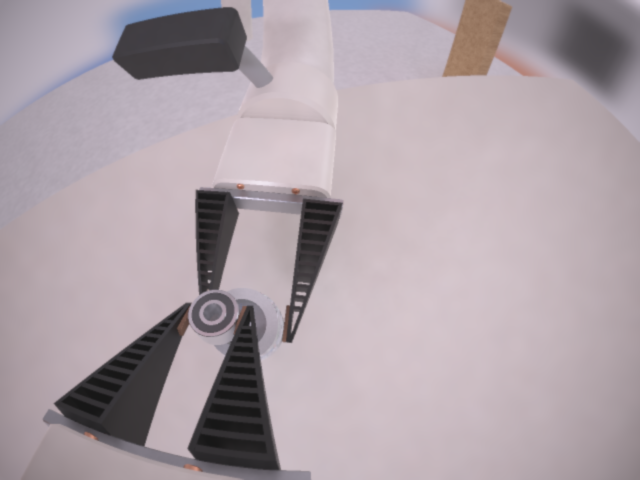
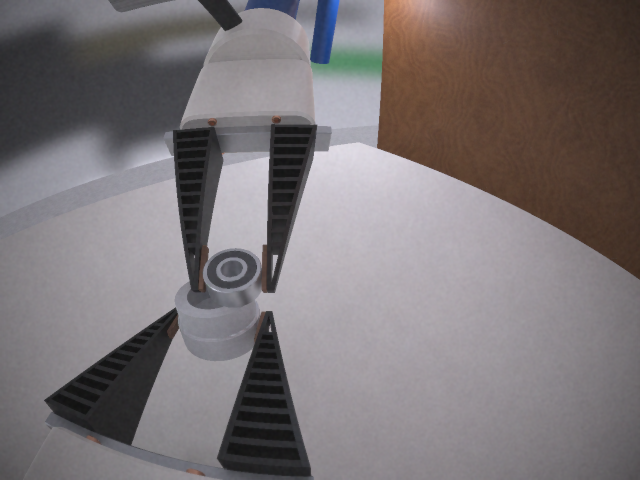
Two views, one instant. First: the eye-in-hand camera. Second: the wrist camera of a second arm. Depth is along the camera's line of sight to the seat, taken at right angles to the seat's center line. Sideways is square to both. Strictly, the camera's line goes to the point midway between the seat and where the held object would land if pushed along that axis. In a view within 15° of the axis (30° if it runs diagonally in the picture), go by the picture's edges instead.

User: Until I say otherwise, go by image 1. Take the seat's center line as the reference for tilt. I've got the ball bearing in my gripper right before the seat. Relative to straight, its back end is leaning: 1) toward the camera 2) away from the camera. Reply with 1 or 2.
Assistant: 2
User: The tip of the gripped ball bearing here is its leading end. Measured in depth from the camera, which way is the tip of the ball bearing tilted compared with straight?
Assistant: Toward the camera
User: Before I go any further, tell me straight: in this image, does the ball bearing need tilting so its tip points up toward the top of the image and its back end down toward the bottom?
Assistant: Yes
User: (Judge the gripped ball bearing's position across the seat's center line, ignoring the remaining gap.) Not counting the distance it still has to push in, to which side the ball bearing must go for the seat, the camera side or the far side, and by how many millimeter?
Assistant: To the camera side, 10.0 mm.
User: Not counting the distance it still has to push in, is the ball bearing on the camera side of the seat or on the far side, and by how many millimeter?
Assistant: On the far side, 10.0 mm.
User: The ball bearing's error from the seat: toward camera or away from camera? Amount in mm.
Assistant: Away from camera, 10.0 mm.
